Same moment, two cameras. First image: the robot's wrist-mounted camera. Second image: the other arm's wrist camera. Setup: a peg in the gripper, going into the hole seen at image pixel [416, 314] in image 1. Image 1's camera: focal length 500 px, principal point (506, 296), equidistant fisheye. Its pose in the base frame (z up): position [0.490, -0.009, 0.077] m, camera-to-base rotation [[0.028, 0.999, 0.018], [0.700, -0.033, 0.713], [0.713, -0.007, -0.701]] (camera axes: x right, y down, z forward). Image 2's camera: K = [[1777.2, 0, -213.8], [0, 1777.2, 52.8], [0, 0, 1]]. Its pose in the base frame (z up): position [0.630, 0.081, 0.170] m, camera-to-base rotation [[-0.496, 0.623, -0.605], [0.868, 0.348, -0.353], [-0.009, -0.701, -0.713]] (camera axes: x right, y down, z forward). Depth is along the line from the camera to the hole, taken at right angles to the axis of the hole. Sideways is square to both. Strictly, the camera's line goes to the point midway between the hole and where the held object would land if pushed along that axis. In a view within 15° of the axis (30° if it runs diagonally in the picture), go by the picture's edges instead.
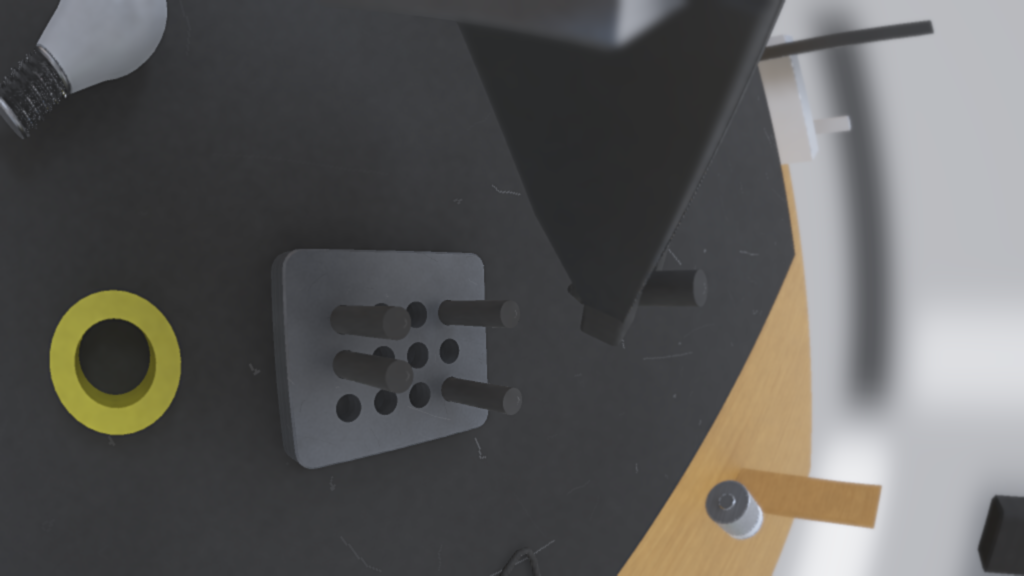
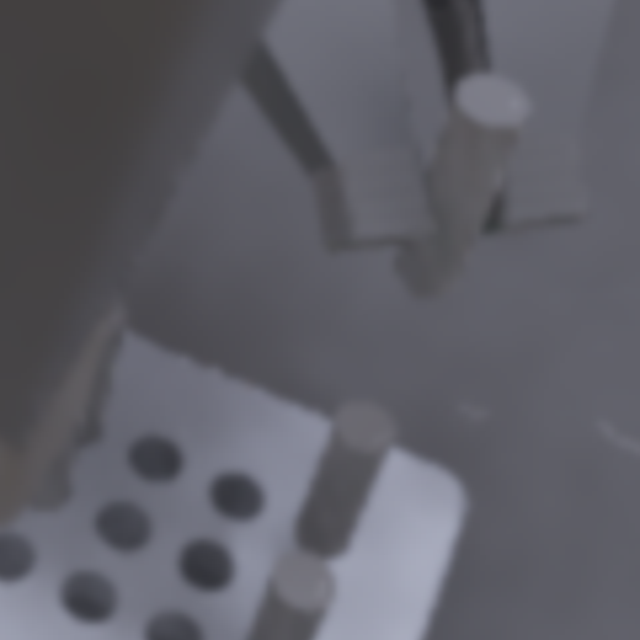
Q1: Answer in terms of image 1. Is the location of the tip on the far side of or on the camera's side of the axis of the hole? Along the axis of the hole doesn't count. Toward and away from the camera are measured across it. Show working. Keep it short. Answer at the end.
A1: Image 1: tip at (570, 289), hole at (416, 314)
Image 2: tip at (418, 292), hole at (237, 496)
Let g be the gap along the axis, d the offset away from image 1's camera, and s the offset downward in image 1
s ≈ -6.4 mm
In image 1 it looks 34.1 mm out along the axis: 0.58 g + 0.82 d + 0.03 s = 34.1
In image 2 it looks 11.6 mm across the axis (right is positive): 0.99 d - 0.13 s = 11.6
Solving: g = 43.7 mm, d = 10.9 mm
Answer: Far side

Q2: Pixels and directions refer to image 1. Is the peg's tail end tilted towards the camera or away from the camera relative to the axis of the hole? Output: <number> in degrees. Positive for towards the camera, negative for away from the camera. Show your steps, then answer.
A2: If it were straight, the peg would be seen about 53° from end-on
It's seen about 52° from end-on
Its tail end leans 53 - 52 = 1° towards the camera, so its tip points away from the camera
Answer: 1
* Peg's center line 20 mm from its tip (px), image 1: (647, 288)
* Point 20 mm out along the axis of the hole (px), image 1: (463, 316)
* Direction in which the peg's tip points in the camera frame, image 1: [-0.71, 0.00, 0.71]
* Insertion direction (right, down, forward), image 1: [-0.71, 0.01, 0.70]
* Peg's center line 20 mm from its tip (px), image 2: (462, 176)
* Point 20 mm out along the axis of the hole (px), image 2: (265, 410)
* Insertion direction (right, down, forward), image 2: [0.01, 0.70, 0.71]
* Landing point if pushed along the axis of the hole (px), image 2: (335, 498)
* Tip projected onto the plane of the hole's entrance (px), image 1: (447, 292)

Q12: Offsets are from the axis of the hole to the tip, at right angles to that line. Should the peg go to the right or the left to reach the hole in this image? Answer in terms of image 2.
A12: The left
